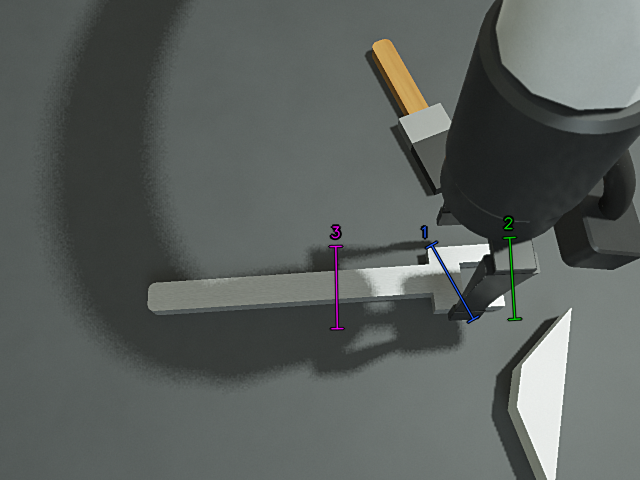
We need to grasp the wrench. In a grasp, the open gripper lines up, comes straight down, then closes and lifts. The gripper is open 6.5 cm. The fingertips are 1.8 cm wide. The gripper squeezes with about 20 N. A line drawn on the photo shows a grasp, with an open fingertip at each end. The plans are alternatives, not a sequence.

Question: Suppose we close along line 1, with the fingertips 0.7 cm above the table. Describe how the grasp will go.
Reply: It swings in the fingers, since they grip too far from its center of mass.

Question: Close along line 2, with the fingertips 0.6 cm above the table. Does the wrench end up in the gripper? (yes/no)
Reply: no
